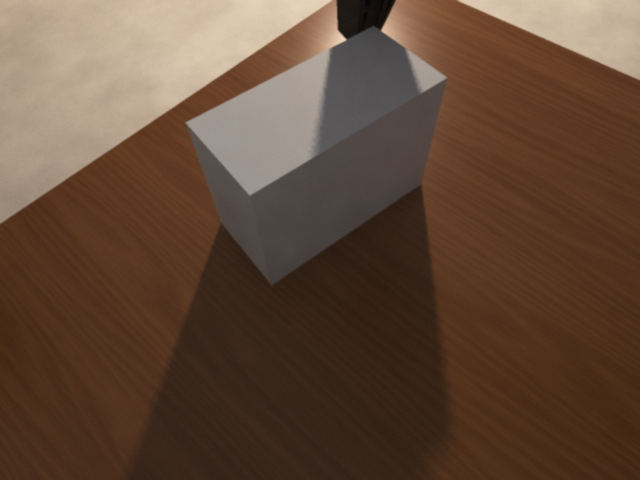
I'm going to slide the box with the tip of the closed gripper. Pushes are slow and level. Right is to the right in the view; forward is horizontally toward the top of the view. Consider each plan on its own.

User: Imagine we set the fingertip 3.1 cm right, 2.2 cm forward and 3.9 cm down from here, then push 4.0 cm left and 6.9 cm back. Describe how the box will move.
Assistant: It slides along with almost no turn.

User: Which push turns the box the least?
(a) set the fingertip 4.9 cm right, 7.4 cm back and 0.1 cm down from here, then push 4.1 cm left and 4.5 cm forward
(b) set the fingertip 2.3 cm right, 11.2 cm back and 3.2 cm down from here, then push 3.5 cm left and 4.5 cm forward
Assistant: (b)

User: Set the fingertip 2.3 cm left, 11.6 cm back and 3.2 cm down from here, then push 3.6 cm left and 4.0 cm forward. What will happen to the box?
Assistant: It slides, and turns clockwise by about 35° (seen from above).

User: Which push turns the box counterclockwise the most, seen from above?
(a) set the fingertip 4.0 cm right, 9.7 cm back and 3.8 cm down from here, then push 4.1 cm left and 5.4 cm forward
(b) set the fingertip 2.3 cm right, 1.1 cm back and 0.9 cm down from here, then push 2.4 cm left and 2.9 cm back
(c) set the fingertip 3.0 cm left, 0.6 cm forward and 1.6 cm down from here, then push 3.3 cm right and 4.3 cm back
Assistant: (a)

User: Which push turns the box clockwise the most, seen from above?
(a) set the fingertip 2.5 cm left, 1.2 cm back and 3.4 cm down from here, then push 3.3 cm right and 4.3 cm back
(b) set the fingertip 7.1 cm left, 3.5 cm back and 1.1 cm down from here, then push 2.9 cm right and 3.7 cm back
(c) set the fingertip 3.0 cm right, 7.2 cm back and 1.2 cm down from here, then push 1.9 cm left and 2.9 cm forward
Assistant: (a)

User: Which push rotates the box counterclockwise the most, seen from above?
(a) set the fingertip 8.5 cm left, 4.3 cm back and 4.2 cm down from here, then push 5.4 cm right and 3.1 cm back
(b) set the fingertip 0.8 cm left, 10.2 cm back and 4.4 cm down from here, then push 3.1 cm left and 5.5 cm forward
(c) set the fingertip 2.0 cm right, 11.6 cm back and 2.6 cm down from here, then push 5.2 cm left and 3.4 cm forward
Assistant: (a)
